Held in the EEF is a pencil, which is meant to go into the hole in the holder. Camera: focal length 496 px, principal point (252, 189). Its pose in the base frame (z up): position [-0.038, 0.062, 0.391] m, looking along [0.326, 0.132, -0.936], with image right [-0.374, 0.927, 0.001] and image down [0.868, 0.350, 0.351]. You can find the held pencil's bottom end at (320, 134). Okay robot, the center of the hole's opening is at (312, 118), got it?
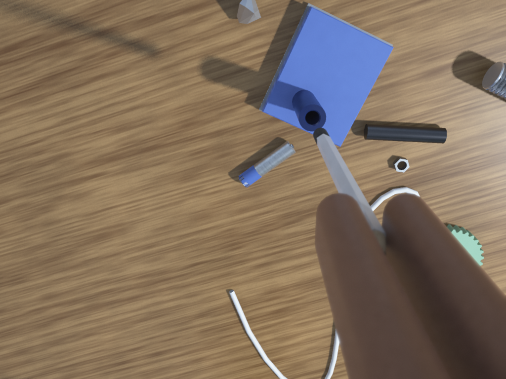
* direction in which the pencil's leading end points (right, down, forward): [0.00, -0.35, 0.94]
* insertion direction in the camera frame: [0.00, -0.35, 0.94]
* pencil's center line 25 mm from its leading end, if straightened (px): (327, 147)
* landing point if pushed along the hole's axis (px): (312, 119)
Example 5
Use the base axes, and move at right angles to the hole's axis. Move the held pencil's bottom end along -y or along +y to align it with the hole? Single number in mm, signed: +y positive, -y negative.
0
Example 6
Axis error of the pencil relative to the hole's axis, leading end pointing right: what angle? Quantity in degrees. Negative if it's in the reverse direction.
0.0
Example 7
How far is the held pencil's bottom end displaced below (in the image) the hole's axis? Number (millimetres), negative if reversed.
1
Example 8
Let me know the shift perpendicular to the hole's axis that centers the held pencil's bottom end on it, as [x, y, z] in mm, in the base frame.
[-0.6, -0.2, 0.0]
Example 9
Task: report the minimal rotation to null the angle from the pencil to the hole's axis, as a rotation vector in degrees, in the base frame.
[0, 0, 0]
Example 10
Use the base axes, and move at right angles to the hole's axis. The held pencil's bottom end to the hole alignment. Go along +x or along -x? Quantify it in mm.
1 mm -x
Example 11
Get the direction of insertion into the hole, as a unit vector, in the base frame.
[0.00, 0.00, -1.00]
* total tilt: 0.1°
